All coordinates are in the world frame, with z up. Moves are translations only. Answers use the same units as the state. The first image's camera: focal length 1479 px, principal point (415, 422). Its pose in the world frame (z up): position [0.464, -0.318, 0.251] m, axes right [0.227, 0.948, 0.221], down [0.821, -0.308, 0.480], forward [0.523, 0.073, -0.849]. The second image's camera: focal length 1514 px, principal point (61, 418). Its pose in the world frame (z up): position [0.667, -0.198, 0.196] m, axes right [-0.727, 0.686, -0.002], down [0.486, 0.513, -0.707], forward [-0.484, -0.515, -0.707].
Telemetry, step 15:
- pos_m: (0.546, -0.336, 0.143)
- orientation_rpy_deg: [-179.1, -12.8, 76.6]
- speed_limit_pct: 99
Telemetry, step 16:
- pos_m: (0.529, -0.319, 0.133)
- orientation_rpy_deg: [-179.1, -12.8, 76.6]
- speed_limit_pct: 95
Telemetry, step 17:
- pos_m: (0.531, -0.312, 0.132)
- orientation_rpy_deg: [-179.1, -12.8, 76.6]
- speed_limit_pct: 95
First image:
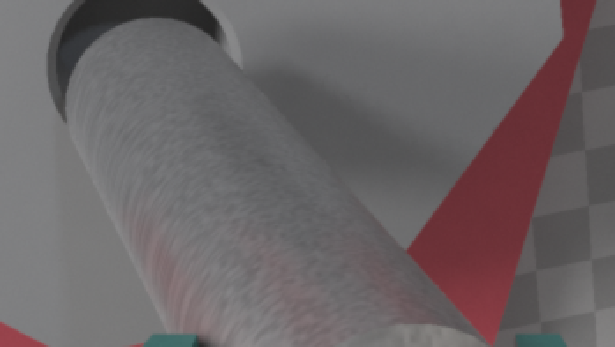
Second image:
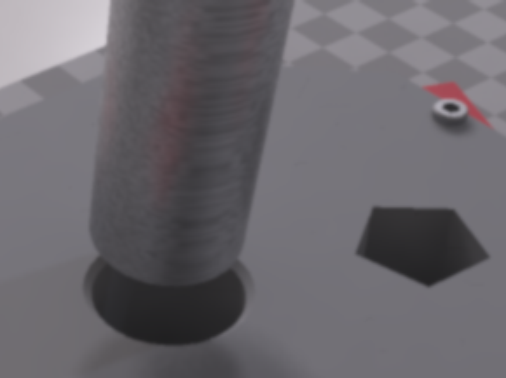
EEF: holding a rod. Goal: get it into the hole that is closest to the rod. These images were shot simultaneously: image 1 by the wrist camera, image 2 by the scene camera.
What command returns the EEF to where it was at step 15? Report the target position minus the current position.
(0.015, -0.024, 0.011)

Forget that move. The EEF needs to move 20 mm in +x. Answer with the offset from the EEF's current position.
(0.020, 0.000, 0.000)
